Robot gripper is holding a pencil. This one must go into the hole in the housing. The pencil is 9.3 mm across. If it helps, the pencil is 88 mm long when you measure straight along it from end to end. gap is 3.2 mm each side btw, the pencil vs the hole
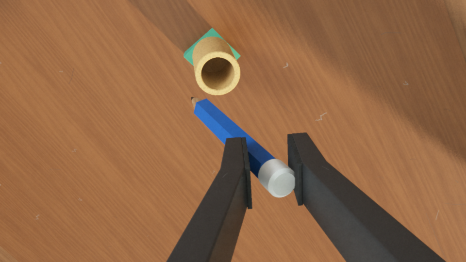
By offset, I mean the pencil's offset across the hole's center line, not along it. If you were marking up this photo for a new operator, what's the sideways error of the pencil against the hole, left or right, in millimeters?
Left, 13.7 mm

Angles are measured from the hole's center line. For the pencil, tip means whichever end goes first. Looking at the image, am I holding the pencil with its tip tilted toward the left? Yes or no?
Yes

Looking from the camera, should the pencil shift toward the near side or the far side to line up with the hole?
Near side

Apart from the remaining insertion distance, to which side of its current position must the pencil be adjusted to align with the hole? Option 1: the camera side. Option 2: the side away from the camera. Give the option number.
1

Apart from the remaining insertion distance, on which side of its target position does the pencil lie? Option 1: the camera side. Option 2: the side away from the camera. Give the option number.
2
